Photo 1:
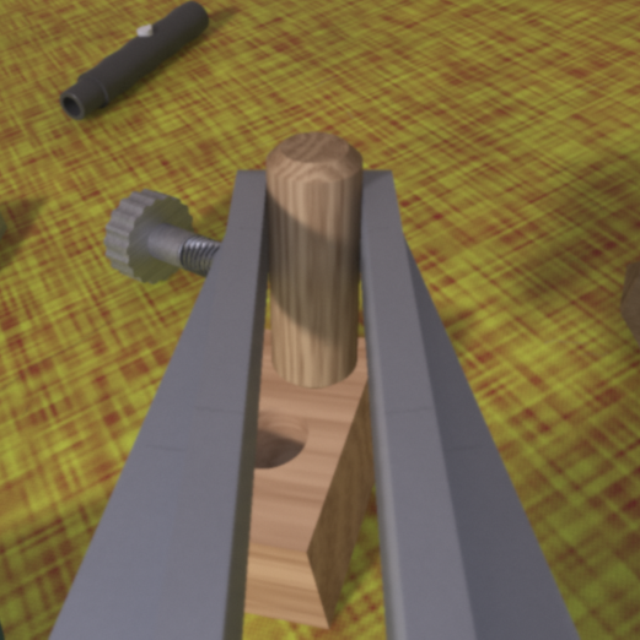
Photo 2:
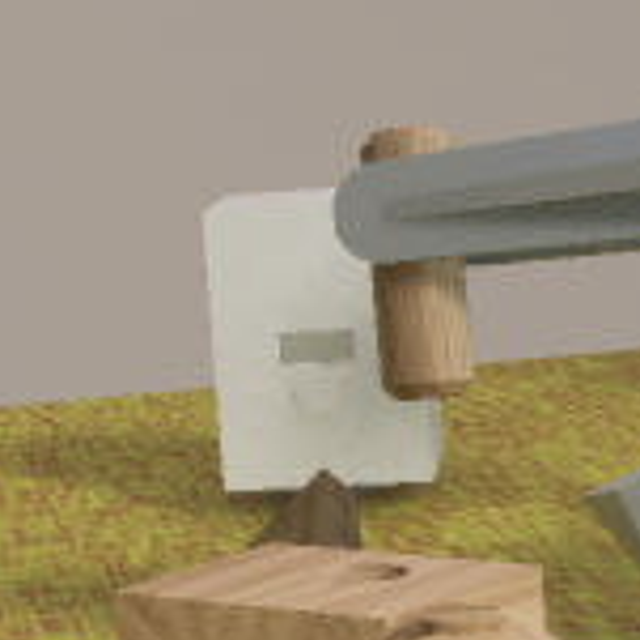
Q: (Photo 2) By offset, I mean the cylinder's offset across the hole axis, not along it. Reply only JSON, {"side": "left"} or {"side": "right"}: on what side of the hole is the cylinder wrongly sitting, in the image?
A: {"side": "right"}
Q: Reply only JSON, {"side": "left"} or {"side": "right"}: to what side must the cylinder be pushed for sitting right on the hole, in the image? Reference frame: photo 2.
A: {"side": "left"}
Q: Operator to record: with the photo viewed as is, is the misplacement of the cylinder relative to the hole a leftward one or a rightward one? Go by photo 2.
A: Rightward
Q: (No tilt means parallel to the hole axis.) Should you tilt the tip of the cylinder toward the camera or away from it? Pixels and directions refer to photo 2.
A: away
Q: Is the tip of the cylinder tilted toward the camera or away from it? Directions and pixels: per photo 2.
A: toward
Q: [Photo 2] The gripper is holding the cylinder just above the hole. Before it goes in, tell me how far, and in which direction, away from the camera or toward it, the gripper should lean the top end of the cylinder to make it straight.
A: 11 degrees, toward the camera
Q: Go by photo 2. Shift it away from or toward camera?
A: Toward
